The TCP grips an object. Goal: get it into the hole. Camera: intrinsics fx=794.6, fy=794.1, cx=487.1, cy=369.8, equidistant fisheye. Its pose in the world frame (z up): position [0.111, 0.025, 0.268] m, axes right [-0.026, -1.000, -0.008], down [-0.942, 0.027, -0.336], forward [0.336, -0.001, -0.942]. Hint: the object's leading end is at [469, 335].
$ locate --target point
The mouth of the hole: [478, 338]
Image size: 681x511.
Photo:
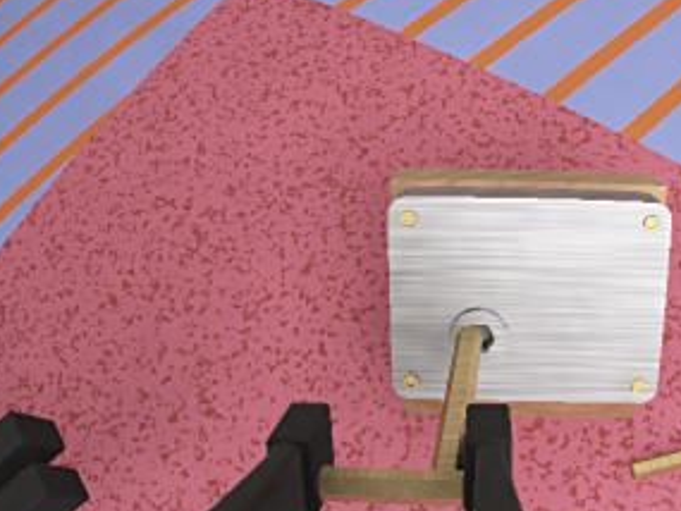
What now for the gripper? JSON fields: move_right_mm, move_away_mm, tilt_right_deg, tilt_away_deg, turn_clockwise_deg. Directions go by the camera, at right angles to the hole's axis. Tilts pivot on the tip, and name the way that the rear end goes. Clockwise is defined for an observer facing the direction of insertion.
{"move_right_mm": 2.4, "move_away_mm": 1.3, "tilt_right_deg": 1, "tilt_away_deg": -6, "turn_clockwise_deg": 1}
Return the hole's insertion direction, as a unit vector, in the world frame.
[0.66, -0.03, -0.75]
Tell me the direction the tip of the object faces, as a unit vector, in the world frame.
[0.73, -0.06, -0.68]
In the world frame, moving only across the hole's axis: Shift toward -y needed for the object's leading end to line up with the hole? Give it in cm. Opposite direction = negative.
0.22
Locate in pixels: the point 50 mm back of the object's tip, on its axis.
[453, 434]
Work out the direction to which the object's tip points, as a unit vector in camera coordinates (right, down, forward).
[0.05, -0.46, 0.89]
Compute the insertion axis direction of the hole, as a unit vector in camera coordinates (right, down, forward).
[0.02, -0.37, 0.93]
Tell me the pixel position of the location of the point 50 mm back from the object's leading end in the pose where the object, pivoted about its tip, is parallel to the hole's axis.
[459, 414]
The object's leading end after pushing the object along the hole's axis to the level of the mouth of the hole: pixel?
[470, 333]
